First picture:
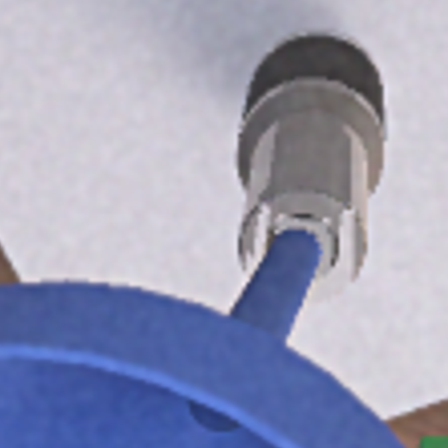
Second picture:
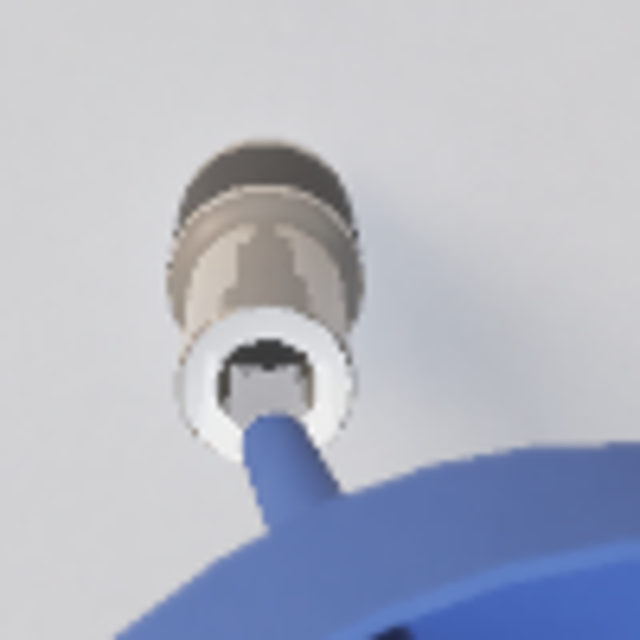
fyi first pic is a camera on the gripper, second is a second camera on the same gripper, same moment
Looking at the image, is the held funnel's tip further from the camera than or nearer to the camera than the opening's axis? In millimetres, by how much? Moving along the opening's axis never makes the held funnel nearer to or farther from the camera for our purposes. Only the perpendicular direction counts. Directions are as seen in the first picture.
2.7 mm nearer

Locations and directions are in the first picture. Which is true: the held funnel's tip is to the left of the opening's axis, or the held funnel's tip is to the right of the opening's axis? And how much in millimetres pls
0.6 mm left

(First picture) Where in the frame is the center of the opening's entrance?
(301, 248)

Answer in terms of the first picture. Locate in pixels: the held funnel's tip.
(296, 251)

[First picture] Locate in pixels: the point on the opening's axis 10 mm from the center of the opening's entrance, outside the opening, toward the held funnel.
(298, 283)

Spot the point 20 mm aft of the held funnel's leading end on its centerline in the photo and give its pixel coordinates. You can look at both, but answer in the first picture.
(258, 325)

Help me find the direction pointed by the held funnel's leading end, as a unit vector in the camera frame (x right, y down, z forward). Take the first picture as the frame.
[0.31, -0.53, 0.79]

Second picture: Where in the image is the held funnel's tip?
(275, 445)

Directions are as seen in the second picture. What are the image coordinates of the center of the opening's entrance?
(266, 387)

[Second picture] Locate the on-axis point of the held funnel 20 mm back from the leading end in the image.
(320, 543)

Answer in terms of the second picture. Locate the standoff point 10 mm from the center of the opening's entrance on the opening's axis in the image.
(266, 429)

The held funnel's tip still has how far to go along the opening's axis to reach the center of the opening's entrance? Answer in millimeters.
7.1 mm

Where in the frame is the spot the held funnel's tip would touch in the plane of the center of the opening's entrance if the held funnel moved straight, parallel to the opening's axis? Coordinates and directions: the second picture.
(274, 415)

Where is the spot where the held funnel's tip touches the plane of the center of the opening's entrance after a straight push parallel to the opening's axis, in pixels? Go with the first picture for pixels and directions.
(298, 227)

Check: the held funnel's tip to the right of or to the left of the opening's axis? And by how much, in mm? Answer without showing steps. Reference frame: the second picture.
0.7 mm right
